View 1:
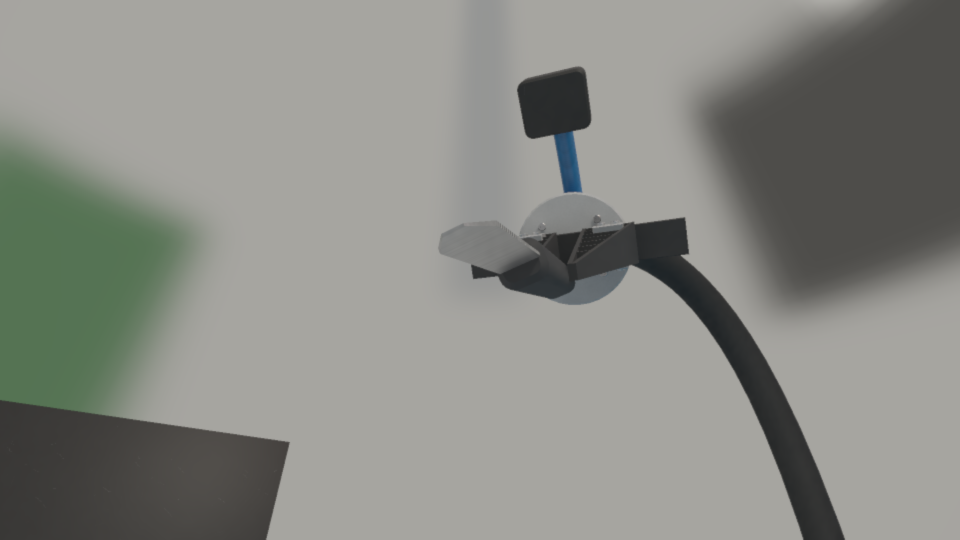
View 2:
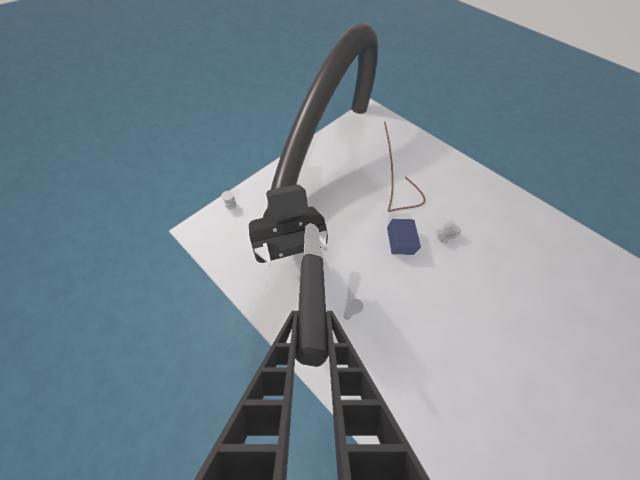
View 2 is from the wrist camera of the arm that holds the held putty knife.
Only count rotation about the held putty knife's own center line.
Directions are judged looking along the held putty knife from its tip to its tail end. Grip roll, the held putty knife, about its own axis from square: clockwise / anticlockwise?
Anticlockwise
